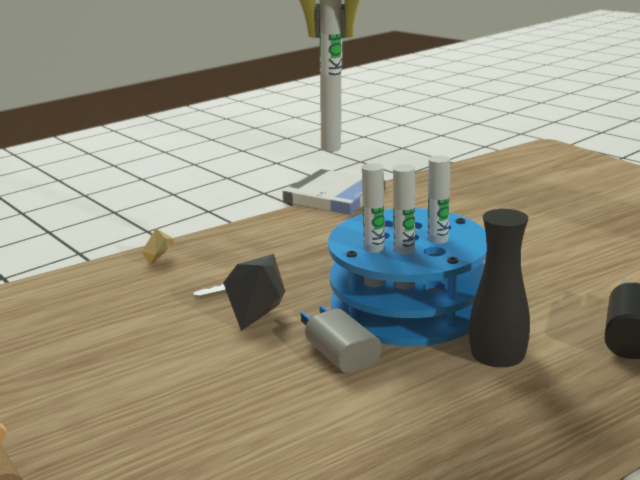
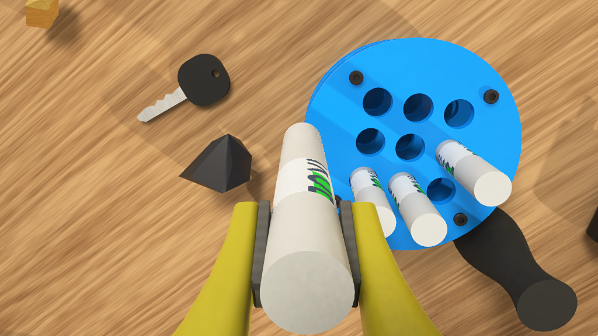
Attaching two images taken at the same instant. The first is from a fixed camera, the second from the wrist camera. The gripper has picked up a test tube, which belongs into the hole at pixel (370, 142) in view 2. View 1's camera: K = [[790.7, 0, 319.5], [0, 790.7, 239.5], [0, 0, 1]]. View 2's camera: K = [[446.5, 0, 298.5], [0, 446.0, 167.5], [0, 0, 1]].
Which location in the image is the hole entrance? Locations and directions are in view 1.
(379, 235)

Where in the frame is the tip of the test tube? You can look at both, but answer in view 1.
(330, 148)

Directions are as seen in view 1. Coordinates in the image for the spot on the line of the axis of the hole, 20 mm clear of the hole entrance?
(378, 204)

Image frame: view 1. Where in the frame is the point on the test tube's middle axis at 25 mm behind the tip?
(330, 107)

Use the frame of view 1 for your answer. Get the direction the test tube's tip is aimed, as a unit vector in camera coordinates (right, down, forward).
[0.01, 0.90, 0.43]

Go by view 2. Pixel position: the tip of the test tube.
(302, 140)

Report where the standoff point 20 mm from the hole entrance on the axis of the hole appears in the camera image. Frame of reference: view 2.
(376, 153)

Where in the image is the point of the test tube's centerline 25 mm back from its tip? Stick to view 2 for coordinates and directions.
(302, 160)

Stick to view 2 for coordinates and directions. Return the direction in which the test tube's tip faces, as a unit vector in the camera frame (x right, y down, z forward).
[0.00, -0.28, 0.96]

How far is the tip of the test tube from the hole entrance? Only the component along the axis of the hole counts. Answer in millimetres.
51.0 mm

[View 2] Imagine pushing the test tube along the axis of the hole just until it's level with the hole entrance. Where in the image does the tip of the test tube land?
(306, 116)

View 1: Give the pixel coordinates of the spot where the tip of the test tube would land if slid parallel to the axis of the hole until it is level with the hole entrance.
(334, 228)

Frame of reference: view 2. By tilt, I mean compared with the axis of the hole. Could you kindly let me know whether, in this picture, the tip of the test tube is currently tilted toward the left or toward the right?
The tip is tilted toward the left.

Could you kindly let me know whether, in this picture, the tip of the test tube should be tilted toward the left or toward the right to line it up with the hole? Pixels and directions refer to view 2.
The tip should be tilted toward the right.

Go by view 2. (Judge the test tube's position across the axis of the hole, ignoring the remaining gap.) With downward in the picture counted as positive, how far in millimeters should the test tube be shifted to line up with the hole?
+11.4 mm

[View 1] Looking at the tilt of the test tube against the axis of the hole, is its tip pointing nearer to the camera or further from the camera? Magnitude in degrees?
further, 1°

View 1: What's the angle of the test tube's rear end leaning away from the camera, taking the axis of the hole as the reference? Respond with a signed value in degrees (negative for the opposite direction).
-1

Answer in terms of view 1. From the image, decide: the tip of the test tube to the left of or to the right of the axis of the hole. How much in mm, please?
left, 27.2 mm

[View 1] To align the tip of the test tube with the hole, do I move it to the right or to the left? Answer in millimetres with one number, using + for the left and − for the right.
-27.2
